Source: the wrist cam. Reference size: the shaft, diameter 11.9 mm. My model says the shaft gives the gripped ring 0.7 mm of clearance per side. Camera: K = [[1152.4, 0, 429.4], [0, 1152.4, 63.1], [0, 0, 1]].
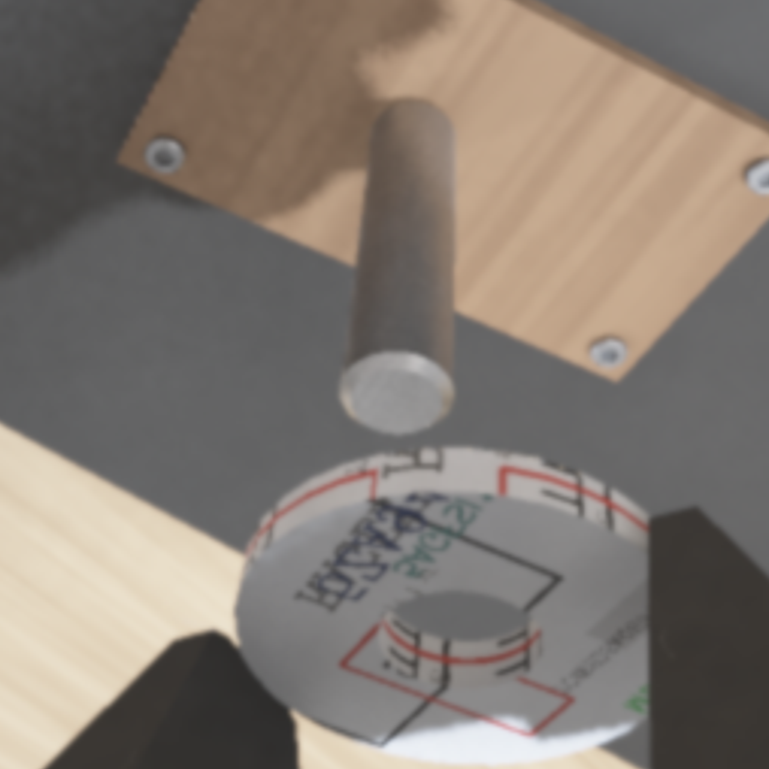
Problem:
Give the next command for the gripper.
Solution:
Shift the gripped ring 7 mm left and 5 mm away from the camera. Then slide it straight on.
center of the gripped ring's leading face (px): [462, 594]
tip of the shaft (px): [396, 402]
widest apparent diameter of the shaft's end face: 92 px
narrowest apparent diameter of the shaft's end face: 64 px
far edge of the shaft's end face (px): [396, 433]
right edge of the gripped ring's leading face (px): [684, 609]
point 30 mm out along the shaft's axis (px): [378, 683]
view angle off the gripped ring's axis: 56 deg
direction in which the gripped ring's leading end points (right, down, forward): [0.06, -0.52, 0.85]

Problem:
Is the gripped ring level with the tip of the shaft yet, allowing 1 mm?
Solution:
no
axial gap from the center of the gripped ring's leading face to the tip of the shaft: 25 mm
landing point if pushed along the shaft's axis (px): [462, 371]
